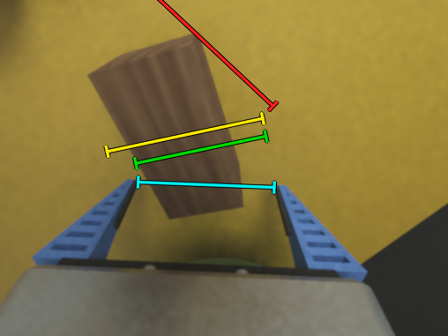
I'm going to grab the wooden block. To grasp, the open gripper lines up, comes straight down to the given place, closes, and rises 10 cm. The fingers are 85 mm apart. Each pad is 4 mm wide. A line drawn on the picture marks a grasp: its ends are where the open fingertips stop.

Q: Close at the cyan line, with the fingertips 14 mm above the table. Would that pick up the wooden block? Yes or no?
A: No
